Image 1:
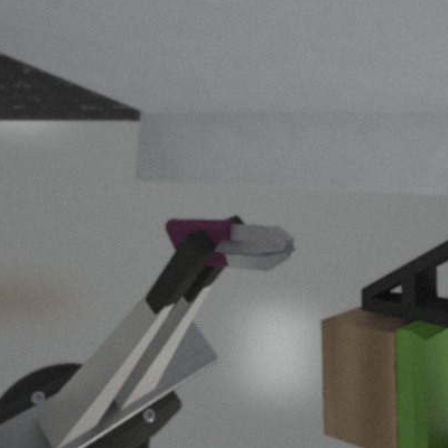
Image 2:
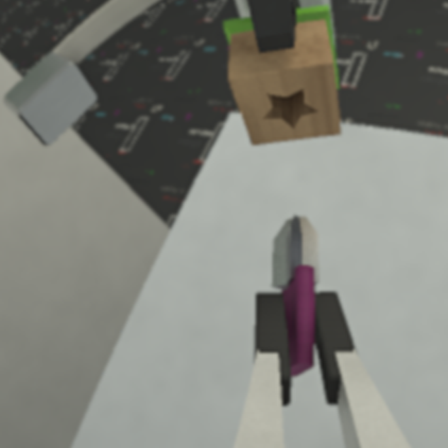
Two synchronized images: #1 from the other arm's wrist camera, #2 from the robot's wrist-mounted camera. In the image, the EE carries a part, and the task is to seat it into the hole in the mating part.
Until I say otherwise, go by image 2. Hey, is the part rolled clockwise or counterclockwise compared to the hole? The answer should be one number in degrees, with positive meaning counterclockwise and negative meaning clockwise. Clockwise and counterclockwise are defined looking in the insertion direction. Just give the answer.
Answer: -28
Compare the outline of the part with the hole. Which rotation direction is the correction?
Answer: Counterclockwise
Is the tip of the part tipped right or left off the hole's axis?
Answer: Right
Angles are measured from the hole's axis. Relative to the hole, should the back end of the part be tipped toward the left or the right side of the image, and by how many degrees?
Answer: Toward the right side, 2 degrees
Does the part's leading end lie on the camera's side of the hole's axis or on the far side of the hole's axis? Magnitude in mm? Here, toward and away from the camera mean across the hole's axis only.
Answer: Far side, 26 mm
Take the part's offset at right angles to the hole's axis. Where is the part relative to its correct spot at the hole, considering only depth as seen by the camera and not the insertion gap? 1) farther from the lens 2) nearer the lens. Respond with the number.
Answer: 1
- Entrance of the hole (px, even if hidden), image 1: [351, 362]
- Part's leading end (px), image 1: [289, 247]
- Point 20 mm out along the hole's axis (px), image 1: [284, 346]
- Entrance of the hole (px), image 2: [289, 108]
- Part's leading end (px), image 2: [297, 219]
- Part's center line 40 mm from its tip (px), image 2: [296, 368]
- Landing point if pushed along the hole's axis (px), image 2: [294, 172]
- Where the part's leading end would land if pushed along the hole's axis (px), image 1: [343, 251]
